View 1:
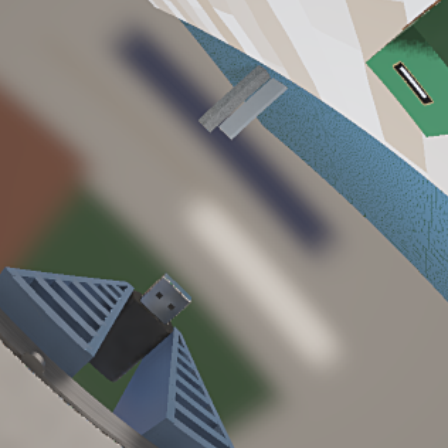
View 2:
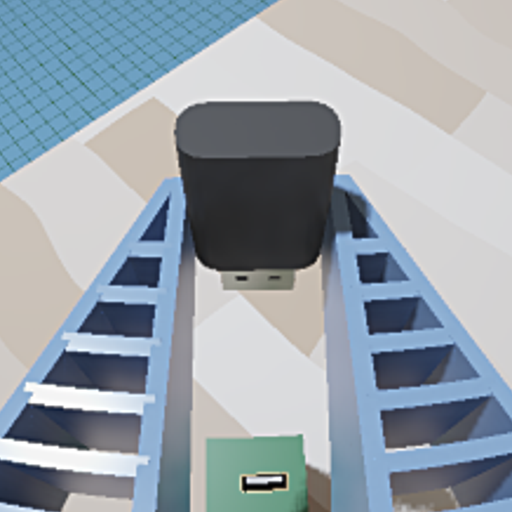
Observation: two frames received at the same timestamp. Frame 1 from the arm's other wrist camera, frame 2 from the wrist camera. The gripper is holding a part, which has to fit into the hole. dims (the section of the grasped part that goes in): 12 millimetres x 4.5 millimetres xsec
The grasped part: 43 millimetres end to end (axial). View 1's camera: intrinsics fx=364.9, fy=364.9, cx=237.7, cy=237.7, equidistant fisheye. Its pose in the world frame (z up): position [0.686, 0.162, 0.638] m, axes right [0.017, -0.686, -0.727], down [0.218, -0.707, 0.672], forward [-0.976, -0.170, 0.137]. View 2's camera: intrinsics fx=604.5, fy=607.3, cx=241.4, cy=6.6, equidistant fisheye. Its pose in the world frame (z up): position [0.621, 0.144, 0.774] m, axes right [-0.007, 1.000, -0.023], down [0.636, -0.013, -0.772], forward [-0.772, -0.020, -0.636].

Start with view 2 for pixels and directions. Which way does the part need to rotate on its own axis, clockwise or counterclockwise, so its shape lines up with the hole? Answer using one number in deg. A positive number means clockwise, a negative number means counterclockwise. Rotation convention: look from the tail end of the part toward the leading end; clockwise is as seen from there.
-2

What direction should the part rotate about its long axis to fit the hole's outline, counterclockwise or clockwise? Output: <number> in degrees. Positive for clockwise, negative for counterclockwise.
-2

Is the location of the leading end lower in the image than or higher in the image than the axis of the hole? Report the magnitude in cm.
2.6 cm higher

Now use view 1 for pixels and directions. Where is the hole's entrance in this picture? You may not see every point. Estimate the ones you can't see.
[413, 83]

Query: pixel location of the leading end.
[178, 287]

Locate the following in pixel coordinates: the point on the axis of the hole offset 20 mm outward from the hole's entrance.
[359, 133]

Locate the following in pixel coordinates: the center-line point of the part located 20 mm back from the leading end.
[137, 325]

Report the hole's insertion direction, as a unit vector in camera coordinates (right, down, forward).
[0.73, -0.67, -0.14]

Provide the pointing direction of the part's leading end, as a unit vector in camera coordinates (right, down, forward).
[0.73, -0.68, -0.11]

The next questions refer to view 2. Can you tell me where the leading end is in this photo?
[258, 279]

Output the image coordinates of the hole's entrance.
[264, 482]

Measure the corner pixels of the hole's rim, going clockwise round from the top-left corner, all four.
[241, 475], [286, 473], [287, 489], [242, 491]

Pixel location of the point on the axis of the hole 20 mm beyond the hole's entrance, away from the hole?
[265, 475]

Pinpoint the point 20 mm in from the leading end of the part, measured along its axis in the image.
[258, 224]

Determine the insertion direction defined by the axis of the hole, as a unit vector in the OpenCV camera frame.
[0.02, 0.77, 0.64]

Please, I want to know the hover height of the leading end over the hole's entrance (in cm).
8.6

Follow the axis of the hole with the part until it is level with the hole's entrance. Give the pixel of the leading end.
[258, 397]

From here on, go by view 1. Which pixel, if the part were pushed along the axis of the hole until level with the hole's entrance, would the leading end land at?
[378, 102]
